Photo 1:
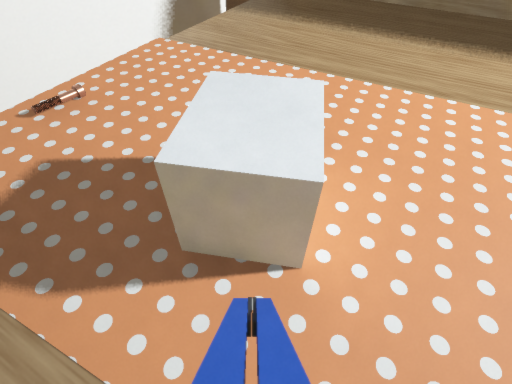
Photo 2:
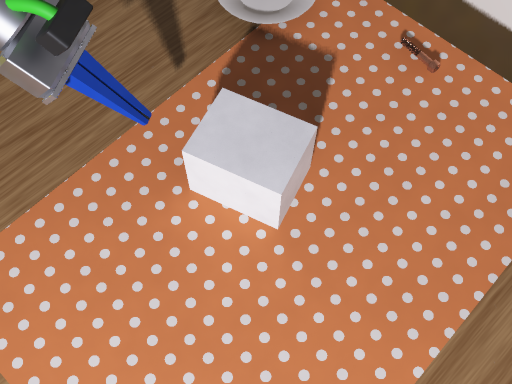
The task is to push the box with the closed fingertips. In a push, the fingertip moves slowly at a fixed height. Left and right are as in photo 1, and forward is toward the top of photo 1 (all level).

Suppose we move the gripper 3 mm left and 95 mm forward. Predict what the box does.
It slides along with almost no turn.
